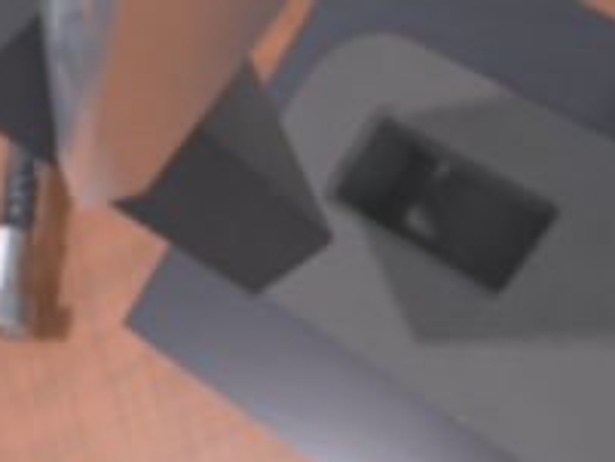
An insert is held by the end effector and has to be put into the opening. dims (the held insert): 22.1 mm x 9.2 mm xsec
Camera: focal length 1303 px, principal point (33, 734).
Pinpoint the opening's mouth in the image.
(438, 199)
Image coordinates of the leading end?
(248, 173)
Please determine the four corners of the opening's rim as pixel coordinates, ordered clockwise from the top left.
(382, 109), (560, 204), (497, 293), (328, 194)
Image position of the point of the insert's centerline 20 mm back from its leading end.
(140, 85)
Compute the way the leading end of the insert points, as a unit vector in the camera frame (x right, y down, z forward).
[0.57, 0.01, 0.82]
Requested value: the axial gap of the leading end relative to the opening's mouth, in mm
19.0
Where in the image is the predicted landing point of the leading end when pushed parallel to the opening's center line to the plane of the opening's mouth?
(327, 237)
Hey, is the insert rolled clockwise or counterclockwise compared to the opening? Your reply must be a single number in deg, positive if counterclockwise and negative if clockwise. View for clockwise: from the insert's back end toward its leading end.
-28
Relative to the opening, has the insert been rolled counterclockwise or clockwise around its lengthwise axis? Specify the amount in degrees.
28° clockwise
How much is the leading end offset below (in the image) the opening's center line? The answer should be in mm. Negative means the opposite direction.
1.3
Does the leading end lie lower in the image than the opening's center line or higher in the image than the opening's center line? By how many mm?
1.3 mm lower
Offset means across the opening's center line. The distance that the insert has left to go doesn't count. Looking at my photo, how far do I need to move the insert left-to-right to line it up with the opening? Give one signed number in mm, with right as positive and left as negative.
+11.8 mm
